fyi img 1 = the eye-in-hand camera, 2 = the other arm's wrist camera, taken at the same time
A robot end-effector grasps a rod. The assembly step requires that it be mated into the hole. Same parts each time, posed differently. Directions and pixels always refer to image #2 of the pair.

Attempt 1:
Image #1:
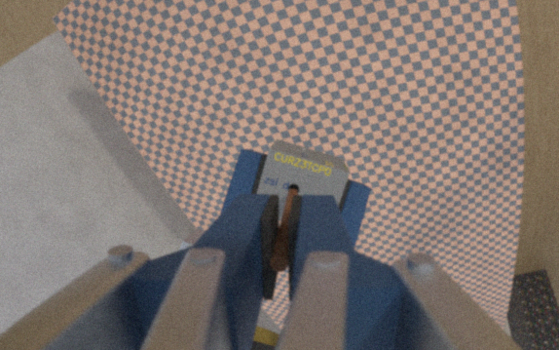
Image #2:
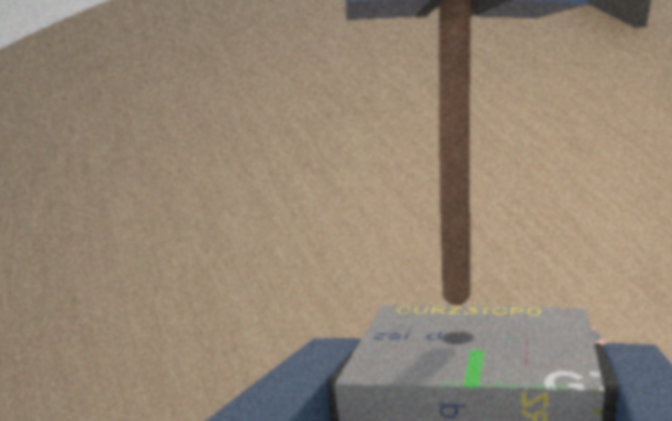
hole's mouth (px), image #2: (457, 337)

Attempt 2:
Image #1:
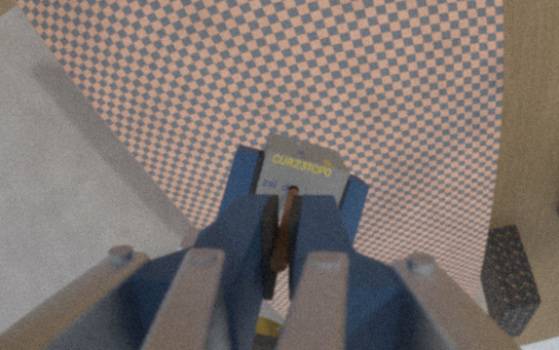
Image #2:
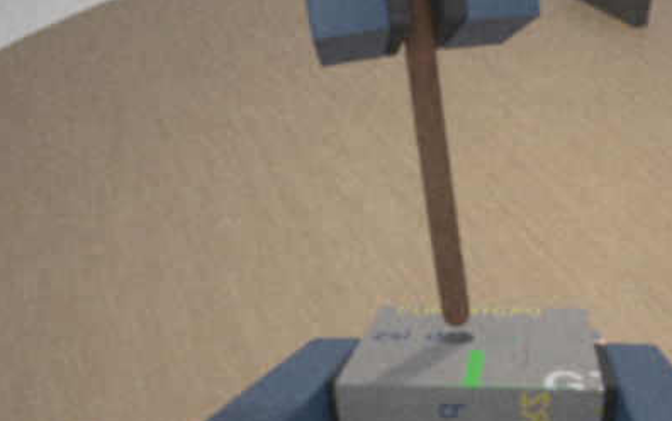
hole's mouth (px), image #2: (457, 337)

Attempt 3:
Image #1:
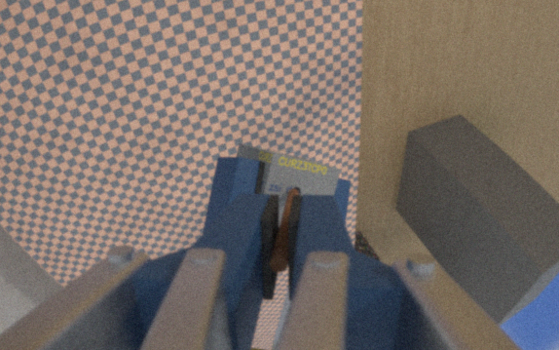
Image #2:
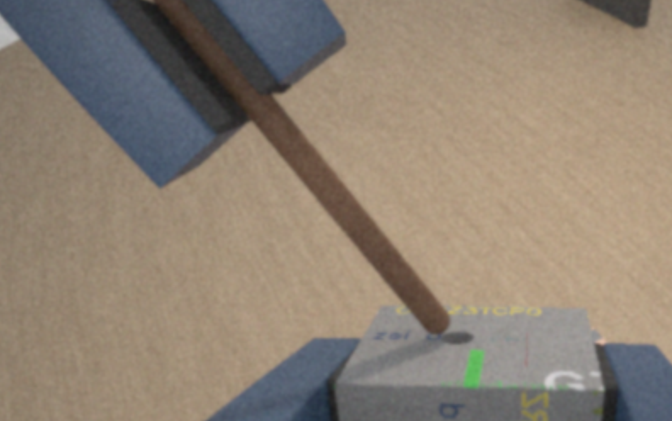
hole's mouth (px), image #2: (457, 337)

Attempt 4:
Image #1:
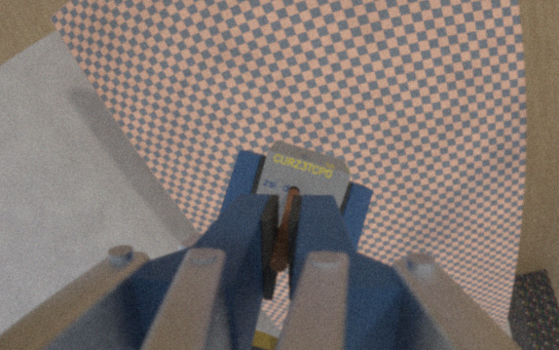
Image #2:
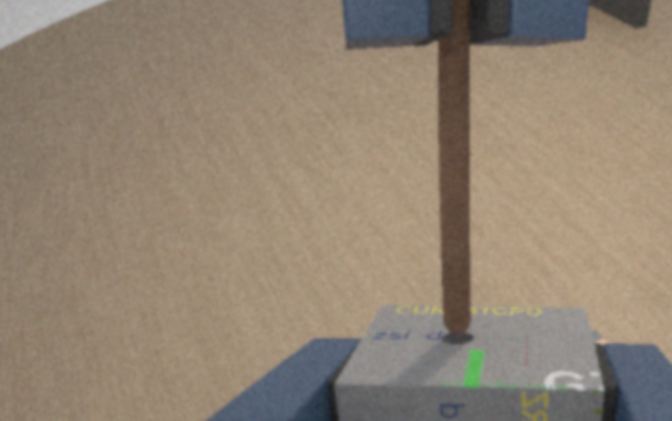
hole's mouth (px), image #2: (457, 337)
